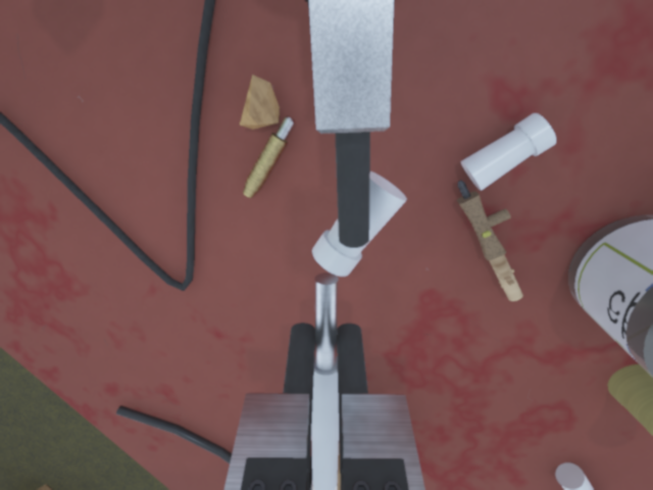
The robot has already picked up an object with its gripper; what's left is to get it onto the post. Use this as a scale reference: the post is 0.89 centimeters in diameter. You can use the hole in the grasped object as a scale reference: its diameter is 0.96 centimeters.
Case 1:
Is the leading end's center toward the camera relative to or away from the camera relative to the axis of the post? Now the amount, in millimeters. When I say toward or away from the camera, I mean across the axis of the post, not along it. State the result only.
away, 1.8 mm
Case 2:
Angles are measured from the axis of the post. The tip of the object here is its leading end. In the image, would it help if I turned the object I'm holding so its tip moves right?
Yes
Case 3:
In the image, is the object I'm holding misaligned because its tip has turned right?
No
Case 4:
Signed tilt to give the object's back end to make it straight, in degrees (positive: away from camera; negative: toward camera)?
+2°
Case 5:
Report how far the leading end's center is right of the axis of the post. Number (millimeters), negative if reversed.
1.5
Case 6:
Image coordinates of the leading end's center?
(330, 261)
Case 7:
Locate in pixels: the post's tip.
(326, 278)
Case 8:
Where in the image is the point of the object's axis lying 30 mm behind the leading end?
(378, 195)
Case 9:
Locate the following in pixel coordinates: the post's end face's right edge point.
(338, 278)
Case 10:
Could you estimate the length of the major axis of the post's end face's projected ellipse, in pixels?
24 px
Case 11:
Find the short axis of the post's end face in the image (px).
12 px
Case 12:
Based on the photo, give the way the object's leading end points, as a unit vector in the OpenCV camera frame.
[-0.53, 0.75, 0.41]
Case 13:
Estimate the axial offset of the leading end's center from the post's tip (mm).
6.5 mm
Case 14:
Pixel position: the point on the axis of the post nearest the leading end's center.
(326, 263)
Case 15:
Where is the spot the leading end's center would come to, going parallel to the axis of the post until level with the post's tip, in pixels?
(330, 276)
